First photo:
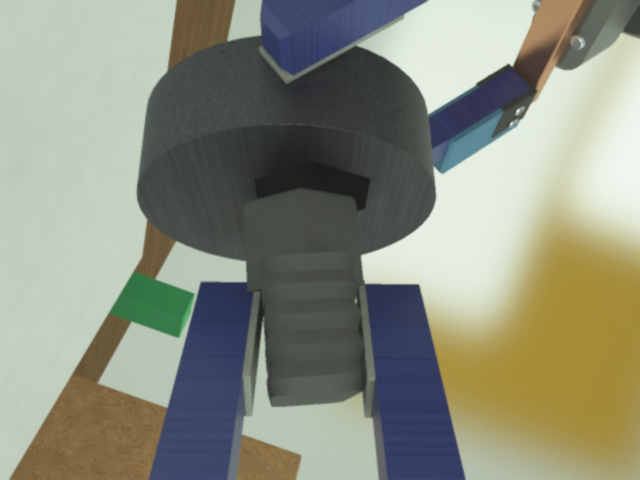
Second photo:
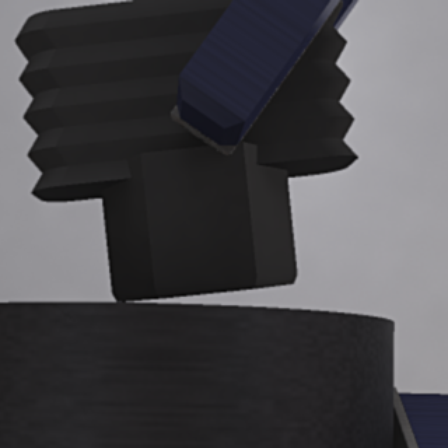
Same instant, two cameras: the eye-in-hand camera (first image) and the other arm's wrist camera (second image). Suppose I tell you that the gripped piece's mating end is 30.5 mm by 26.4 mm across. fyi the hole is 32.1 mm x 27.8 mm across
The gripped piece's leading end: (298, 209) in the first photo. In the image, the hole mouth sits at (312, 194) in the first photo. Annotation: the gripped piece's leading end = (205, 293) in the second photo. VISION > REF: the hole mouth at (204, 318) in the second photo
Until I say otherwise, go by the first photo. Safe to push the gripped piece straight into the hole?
Not yet. Tilt the gripped piece's tail end 3.7° left and 7.4° to the near side, pivoting on its leading end. Twist it 2.5° counterclockwise, as seen from its tail end. Shift the gripped piece 3.5 mm right. Then slide it straight in.
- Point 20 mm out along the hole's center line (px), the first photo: (313, 269)
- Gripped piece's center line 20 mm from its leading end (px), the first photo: (303, 289)
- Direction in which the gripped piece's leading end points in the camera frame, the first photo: [-0.07, -0.95, 0.30]
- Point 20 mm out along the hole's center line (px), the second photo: (207, 194)
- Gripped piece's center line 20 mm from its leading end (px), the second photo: (192, 171)
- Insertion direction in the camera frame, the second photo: [-0.02, 1.00, -0.05]
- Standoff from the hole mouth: 4.3 mm
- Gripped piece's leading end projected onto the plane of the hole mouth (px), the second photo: (204, 319)
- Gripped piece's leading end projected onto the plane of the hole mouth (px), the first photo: (298, 194)
